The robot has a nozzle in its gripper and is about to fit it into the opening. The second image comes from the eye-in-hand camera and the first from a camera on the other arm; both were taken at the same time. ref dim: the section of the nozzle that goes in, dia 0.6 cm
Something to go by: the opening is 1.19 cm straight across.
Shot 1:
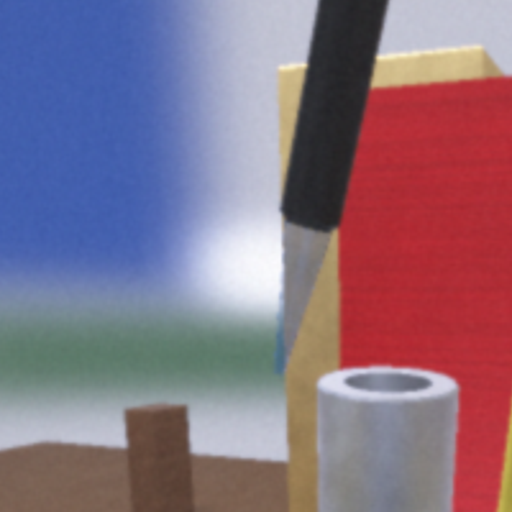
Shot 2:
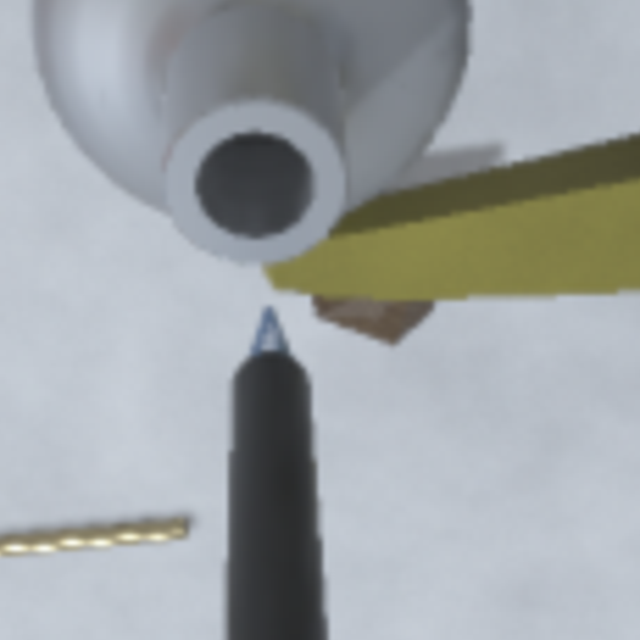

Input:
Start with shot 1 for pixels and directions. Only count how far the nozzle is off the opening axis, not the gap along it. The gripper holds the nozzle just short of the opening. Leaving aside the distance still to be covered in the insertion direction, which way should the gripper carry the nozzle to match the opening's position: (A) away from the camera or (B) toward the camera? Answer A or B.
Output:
B
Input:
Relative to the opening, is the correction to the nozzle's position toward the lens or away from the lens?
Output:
Toward the lens
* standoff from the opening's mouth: 1 mm
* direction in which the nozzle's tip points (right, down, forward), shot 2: [-0.03, -0.53, 0.85]
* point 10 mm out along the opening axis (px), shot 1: [390, 303]
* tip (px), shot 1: [278, 373]
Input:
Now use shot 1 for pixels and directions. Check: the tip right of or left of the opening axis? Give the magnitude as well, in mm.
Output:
left, 14 mm
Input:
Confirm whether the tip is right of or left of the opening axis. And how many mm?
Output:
left, 14 mm
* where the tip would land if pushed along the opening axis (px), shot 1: [279, 378]
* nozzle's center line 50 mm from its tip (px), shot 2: [274, 543]
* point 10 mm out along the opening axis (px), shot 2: [256, 241]
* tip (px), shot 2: [269, 311]
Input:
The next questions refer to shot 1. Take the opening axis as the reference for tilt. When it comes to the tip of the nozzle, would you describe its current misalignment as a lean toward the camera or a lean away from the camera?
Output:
Away
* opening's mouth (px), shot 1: [388, 381]
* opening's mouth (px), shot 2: [255, 186]
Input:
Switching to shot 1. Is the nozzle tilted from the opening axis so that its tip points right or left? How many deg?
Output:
left, 13°
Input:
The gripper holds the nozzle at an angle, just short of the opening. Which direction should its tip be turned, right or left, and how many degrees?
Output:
Right, 13 degrees
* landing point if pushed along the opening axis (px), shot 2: [269, 307]
